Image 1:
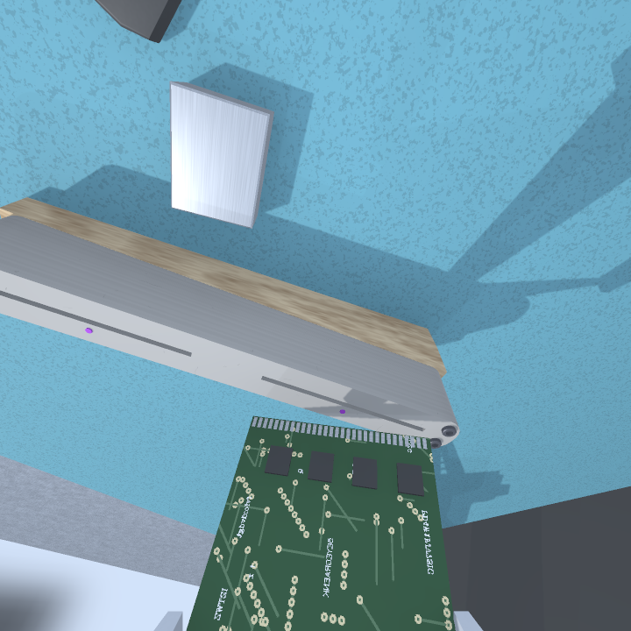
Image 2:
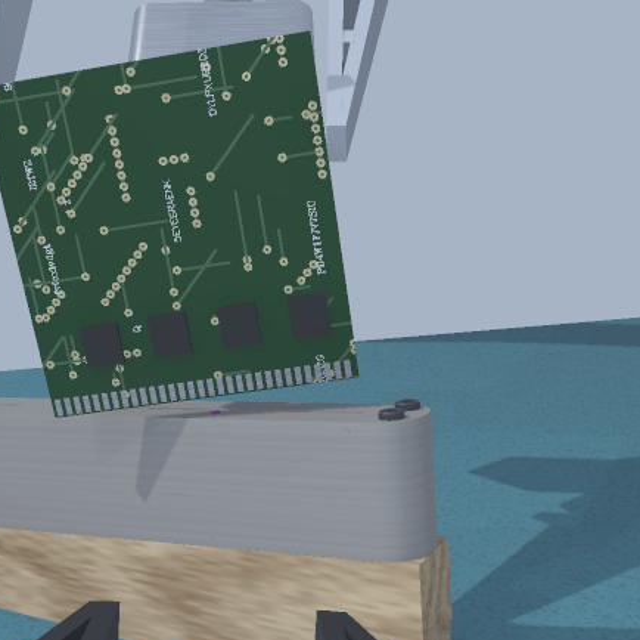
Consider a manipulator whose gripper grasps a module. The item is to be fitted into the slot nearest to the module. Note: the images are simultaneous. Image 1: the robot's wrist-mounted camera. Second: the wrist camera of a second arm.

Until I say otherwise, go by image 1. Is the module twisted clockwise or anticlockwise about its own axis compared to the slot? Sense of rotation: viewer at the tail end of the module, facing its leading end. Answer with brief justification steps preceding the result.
Across its leading end, its midline runs from (256, 417) to (426, 438)
Matched to the slot, that would run from (257, 401) to (412, 450)
So it's rolled about 22° anticlockwise
Final answer: Anticlockwise
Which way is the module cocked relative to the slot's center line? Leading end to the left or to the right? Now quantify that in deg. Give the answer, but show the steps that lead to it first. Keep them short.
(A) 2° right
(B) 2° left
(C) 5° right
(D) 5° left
Leading end at (338, 427)
30 mm back along its center line: (329, 528)
If it were straight, that would be at (337, 523)
The difference has a component of 8.5 px to the left
At about 3.55 px/mm, that's 8.5 / 3.55 = 2.4 mm
Its tail end leans asin(2.4 / 30) = 5° that way, so its leading end points to the right
Final answer: C
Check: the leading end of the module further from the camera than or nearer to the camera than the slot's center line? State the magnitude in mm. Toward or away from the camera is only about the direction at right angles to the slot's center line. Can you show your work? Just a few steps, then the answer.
Image 1: leading end at (338, 427), slot at (347, 405)
Image 2: leading end at (205, 397), slot at (224, 409)
Let g be the gap along the axis, d the offset away from image 1's camera, and s the offset to the right in image 1
s ≈ -3.1 mm
In image 1 it looks 7.7 mm out along the axis: 0.79 g + 0.61 d + 0.01 s = 7.7
In image 2 it looks 2.9 mm out along the axis: 0.98 g - 0.18 d - 0.02 s = 2.9
Solving: g = 4.2 mm, d = 7.2 mm
Final answer: 7.2 mm further
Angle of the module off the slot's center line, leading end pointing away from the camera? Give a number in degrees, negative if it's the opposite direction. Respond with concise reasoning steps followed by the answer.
If it were straight, the module would be seen about 56° from end-on
It's seen about 65° from end-on
Its tail end leans 65 - 56 = 9° further from the camera, so its leading end points nearer to the camera
Final answer: -9
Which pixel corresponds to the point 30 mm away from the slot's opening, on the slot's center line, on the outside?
(348, 495)
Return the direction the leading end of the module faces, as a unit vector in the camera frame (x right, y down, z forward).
[0.14, -0.69, 0.71]
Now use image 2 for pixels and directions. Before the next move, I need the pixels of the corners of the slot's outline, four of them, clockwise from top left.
(102, 408), (107, 406), (362, 411), (359, 413)
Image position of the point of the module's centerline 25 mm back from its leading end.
(182, 278)
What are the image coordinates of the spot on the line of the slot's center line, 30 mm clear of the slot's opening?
(212, 267)
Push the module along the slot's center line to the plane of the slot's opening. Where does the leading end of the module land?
(207, 417)
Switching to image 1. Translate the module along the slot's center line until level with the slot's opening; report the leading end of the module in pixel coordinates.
(338, 417)
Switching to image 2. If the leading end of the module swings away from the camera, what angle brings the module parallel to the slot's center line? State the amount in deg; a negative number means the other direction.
-9
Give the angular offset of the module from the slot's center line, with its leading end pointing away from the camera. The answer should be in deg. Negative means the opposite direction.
9
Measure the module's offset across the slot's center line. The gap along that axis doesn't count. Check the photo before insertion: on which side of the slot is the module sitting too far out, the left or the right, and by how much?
The left, 3.8 mm
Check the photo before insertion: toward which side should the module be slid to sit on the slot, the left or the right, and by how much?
The right, 3.8 mm
